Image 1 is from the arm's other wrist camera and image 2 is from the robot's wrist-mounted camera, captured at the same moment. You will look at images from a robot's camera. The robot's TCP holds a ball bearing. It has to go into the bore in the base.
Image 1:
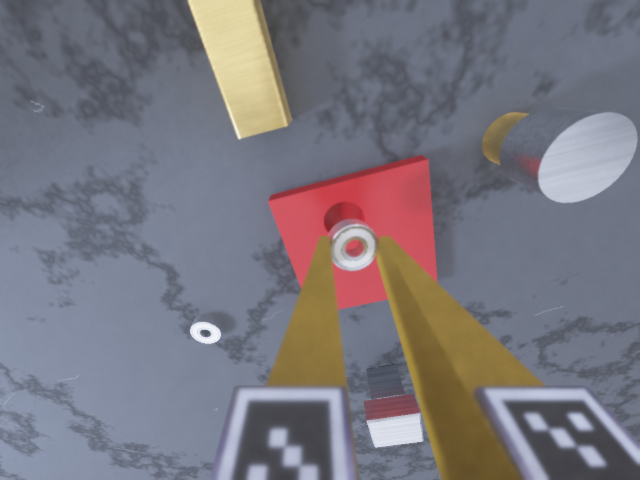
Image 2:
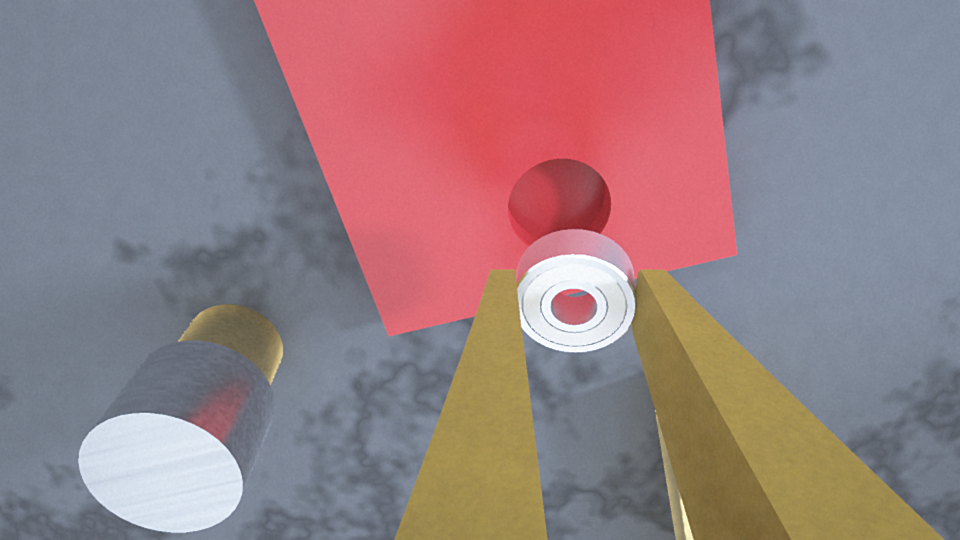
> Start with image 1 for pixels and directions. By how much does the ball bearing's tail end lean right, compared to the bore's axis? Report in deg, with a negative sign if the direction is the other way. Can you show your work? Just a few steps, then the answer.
Leading end at [349, 241]
10 mm back along its center line: [356, 251]
If it were straight, that would be at [352, 254]
The difference has a component of 4.2 px right
At about 2.74 px/mm, that's 4.2 / 2.74 = 1.5 mm
Its tail end leans asin(1.5 / 10) = 9° that way, so its leading end points left
So: 9

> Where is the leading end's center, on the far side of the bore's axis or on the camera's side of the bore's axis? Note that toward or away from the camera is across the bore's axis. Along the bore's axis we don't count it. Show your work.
Image 1: leading end at [349, 241], bore at [344, 220]
Image 2: leading end at [574, 279], bore at [559, 208]
Let g be the gap along the axis, d the offset away from image 1's camera, and s the offset to the right in image 1
s ≈ 0.5 mm
In image 1 it looks 8.5 mm out along the axis: 0.44 g + 0.9 d = 8.5
In image 2 it looks 11.7 mm out along the axis: 0.4 g - 0.92 d - 0.05 s = 11.7
Solving: g = 24.0 mm, d = -2.3 mm
So: Camera's side

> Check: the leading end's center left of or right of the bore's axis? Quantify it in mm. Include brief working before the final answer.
Leading end at [349, 241], bore at [344, 220]
Gap along the axis ≈ 23.9 mm
Pushed straight in, it lands at [344, 216]
Its miss has a component of 1.1 px right
Scale that way ≈ 2.11 px/mm
Offset = 1.1 / 2.11 = 0.5 mm
So: Right, 0.5 mm

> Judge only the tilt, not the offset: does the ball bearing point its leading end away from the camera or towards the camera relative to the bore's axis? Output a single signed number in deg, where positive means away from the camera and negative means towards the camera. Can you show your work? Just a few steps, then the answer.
Leading end at [349, 241]
10 mm back along its center line: [356, 251]
If it were straight, that would be at [352, 254]
The difference has a component of 2.2 px towards the camera
At about 2.28 px/mm, that's 2.2 / 2.28 = 1.0 mm
Its tail end leans asin(1.0 / 10) = 6° that way, so its leading end points away from the camera
So: 6
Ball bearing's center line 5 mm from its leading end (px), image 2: [573, 297]
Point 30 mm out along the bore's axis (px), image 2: [579, 283]
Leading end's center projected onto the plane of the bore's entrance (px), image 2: [559, 219]
